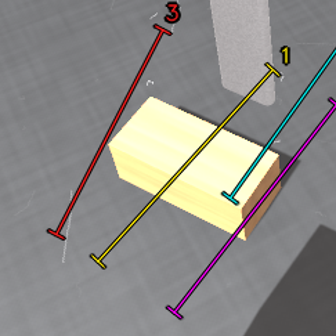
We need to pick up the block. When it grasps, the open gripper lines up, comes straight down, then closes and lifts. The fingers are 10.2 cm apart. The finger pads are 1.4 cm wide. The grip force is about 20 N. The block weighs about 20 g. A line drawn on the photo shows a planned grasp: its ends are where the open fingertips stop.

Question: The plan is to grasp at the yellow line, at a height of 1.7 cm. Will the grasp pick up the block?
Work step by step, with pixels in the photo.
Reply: Open fingertips: (98, 261) and (272, 69)
Way in: clear.
The fingers overlap it by 0.5 cm from their tips.
Width at the pads: 2.6 cm
Once gripped, the pads press on it about 5° from head-on.
Weight: about 20 g
Center of mass: (196, 166), 0.1 cm horizontally from the middle of where it's gripped
The pads can hold that.
Answer: Yes
